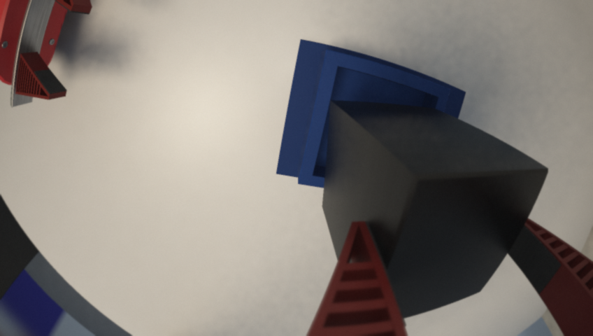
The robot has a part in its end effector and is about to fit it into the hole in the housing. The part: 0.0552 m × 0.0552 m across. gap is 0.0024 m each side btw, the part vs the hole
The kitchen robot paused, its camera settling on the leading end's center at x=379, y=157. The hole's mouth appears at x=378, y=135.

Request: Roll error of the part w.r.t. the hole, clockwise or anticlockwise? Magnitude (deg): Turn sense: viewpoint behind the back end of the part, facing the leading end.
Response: anticlockwise, 10°

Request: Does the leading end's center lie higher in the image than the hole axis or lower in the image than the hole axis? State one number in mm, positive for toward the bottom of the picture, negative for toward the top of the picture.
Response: 8.0

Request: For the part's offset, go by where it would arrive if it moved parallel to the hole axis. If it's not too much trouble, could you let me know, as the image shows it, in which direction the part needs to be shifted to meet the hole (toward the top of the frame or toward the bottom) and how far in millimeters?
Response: Toward the top of the frame, 8.0 mm

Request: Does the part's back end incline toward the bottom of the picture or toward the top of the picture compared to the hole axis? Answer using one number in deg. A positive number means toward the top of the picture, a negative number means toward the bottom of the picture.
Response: -1

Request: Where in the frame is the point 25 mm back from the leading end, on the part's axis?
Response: x=401, y=181

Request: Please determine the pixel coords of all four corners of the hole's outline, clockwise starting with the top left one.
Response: x=337, y=66, x=438, y=97, x=405, y=190, x=312, y=175

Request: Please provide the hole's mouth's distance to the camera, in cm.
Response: 12.9 cm

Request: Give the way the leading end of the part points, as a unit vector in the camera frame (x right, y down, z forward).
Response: [-0.08, -0.44, 0.89]

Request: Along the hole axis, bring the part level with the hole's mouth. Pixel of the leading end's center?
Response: x=372, y=149
